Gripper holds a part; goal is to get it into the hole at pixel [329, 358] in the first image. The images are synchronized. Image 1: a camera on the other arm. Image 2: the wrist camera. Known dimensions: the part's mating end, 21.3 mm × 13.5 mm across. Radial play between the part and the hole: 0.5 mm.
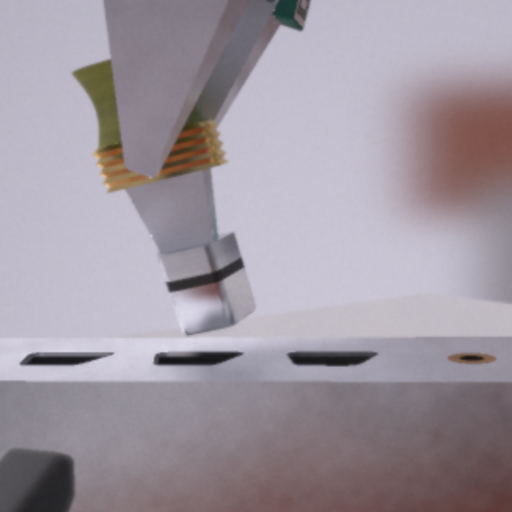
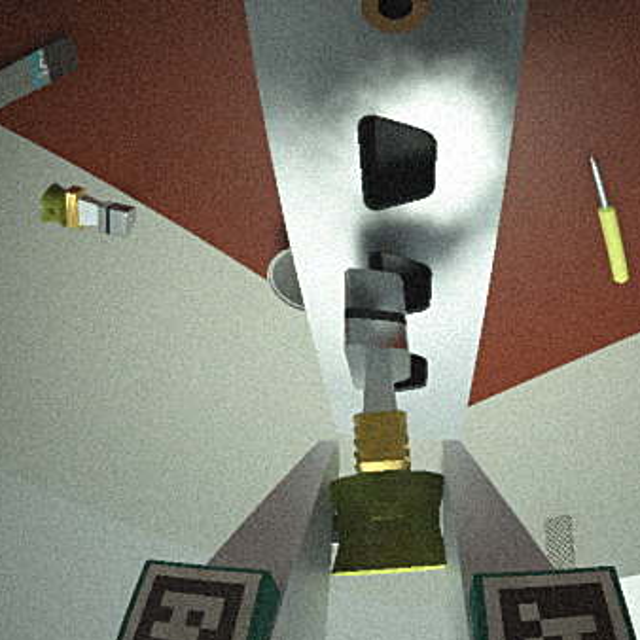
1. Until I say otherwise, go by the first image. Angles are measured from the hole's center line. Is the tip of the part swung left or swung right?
It's swung right.
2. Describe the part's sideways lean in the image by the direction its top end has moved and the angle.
Left, 12.9°
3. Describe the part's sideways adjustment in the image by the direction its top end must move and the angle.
Right, 12.9°
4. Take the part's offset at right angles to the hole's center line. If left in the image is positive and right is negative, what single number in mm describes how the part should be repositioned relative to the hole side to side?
-29.3 mm
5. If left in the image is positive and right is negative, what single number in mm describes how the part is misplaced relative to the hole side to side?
+29.3 mm
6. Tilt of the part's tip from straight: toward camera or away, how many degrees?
Away, 5.9°
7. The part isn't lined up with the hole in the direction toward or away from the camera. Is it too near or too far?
Too far
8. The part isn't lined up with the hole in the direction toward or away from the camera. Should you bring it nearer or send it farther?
Nearer
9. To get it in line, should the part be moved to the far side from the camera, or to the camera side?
To the camera side, 11.7 mm.
